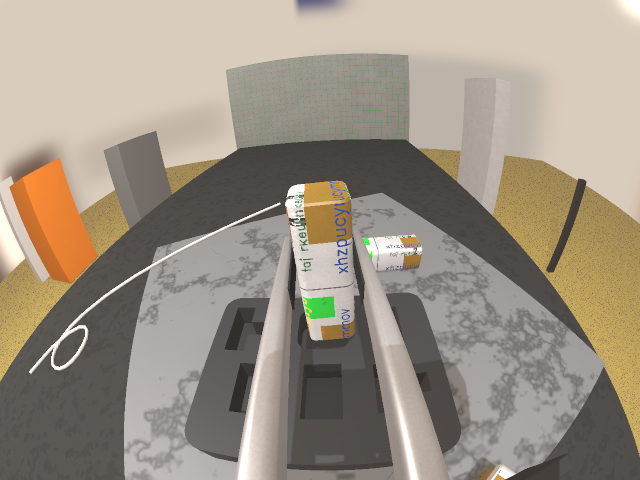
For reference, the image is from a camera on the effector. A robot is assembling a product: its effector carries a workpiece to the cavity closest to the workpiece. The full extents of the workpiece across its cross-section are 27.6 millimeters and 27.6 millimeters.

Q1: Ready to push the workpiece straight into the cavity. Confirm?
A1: No. Roll the workpiece 3° clockwise, as seen from its top. Move the workpiece 5 mm to the left and 4 mm further from the camera. Then push it straight in.
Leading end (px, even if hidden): (331, 323)
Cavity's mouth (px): (323, 328)
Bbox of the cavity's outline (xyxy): [296, 309, 350, 349]
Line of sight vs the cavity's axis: 38°
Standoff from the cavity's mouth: 10 mm
